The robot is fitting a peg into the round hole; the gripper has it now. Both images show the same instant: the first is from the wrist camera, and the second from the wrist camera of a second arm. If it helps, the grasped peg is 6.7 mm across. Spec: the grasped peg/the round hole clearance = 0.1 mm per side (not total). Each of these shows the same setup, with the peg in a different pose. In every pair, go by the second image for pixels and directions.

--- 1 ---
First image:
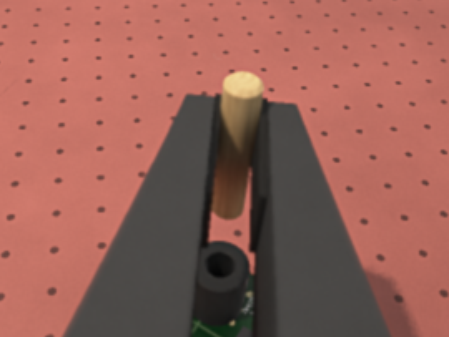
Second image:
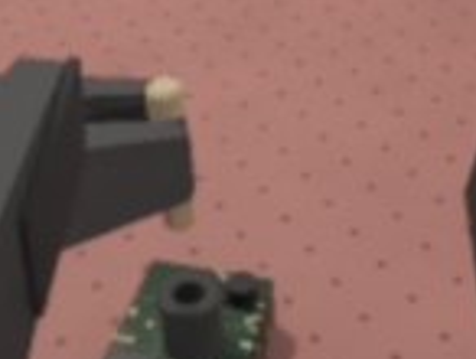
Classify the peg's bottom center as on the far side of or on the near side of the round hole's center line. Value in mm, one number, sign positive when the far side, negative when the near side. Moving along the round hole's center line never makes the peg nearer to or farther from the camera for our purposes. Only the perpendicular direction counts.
0.0

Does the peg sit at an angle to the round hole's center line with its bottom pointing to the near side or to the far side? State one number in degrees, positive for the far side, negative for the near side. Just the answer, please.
0
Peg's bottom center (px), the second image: [180, 223]
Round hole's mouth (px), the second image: [188, 292]
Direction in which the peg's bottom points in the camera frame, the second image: [0.06, 0.79, 0.62]

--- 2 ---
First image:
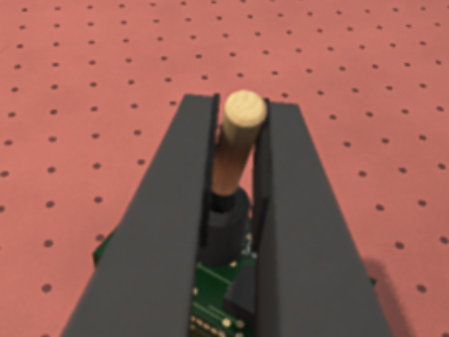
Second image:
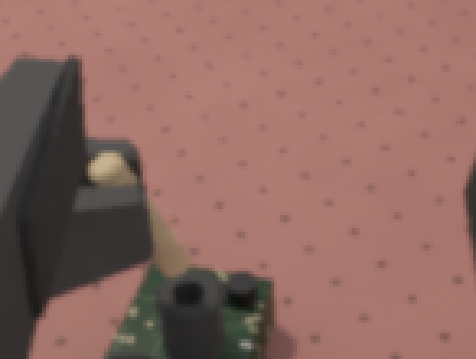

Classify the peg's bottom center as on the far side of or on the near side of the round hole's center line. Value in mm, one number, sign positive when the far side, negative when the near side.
-0.1

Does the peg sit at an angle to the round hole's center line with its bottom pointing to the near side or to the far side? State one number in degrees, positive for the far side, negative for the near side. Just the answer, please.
5
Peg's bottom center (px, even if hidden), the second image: [177, 266]
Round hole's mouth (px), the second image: [188, 292]
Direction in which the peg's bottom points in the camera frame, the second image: [0.38, 0.65, 0.66]

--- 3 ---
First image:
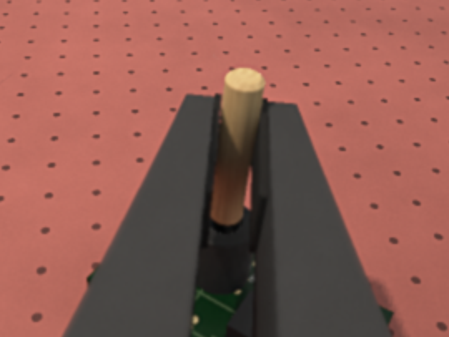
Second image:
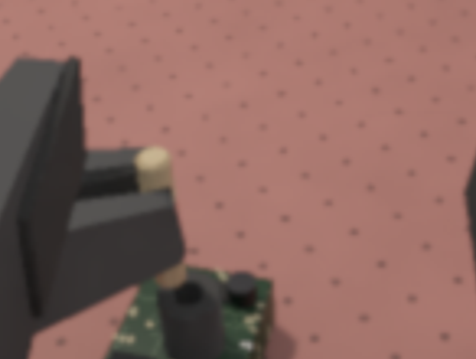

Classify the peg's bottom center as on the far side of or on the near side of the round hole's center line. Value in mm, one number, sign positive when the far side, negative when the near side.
-0.1

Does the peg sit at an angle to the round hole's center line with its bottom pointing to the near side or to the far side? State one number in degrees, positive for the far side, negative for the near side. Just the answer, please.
1
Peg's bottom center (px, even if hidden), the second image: [171, 277]
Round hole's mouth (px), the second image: [188, 292]
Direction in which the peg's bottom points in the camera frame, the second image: [0.07, 0.77, 0.63]

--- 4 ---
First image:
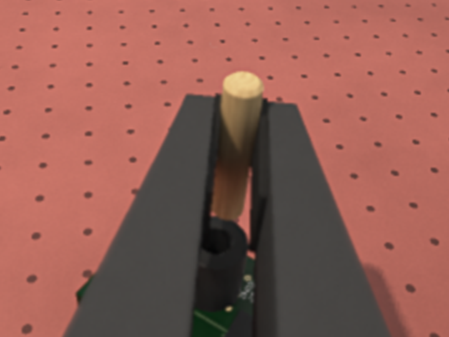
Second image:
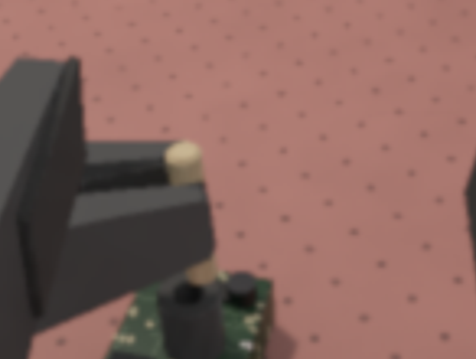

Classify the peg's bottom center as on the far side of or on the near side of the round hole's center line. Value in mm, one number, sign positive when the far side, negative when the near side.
-1.5

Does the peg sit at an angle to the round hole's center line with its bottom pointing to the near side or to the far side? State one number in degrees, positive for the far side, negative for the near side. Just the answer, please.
0
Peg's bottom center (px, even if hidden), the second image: [202, 275]
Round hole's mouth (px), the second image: [188, 292]
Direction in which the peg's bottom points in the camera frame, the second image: [0.10, 0.78, 0.62]
